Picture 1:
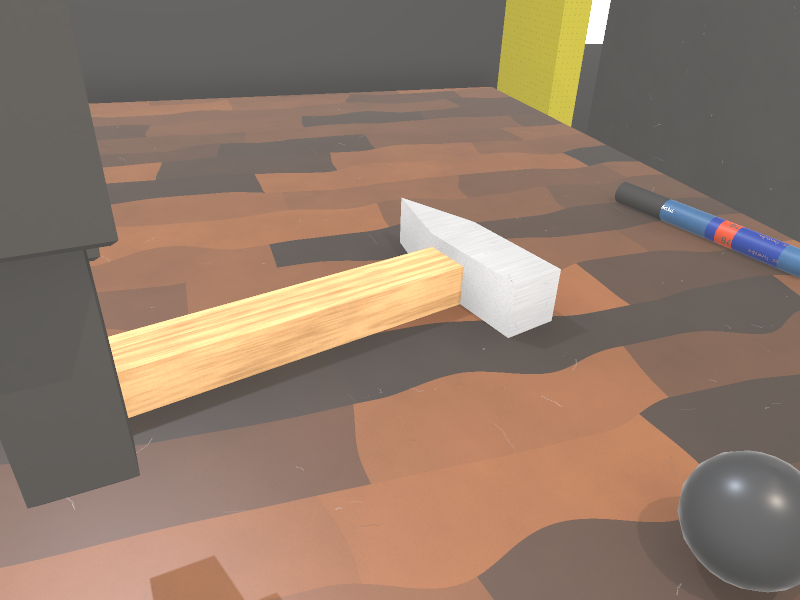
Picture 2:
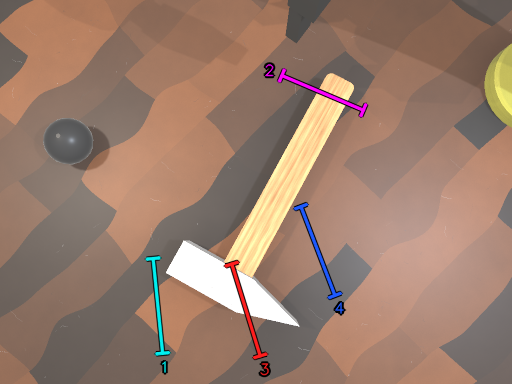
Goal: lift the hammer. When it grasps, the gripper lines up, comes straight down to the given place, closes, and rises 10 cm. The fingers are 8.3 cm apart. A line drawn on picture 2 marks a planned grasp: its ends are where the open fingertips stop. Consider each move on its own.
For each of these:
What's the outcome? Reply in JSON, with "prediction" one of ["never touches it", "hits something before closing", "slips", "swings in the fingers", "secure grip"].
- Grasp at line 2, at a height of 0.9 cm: {"prediction": "swings in the fingers"}
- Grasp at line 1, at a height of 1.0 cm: {"prediction": "never touches it"}
